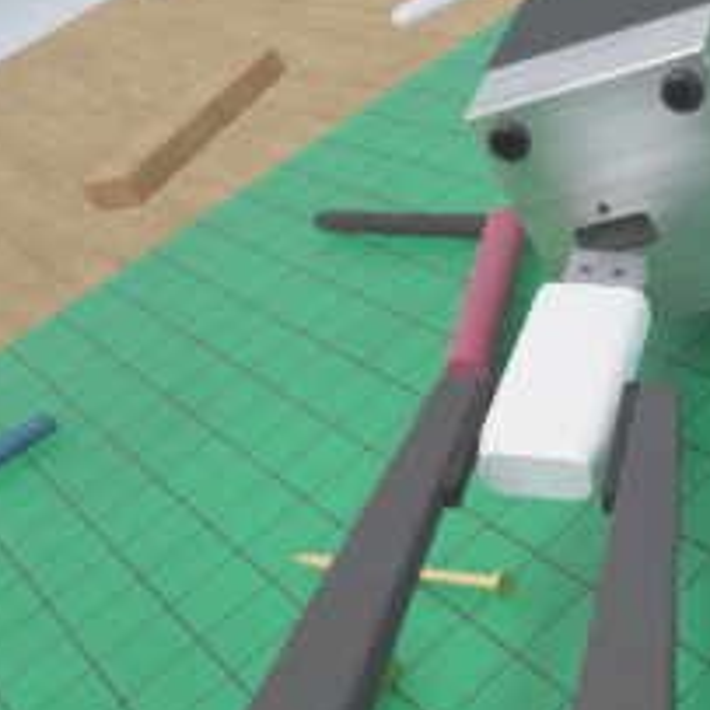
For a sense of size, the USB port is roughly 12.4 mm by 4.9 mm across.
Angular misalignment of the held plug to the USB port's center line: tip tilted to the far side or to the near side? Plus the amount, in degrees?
Near side, 1°
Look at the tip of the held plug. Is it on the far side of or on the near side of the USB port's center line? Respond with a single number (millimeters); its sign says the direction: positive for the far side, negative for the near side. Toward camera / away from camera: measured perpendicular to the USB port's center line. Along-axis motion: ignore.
+2.6
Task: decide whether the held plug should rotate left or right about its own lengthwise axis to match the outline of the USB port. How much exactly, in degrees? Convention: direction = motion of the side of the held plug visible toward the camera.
Left, 20°
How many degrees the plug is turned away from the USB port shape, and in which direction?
20° clockwise
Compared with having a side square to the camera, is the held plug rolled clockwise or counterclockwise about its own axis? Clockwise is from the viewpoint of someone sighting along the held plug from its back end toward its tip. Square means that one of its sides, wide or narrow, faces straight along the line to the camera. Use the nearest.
Counterclockwise
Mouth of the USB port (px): [616, 234]
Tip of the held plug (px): [610, 262]
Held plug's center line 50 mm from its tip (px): [536, 472]
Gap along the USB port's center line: 4.4 mm
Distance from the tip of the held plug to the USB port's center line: 2.7 mm
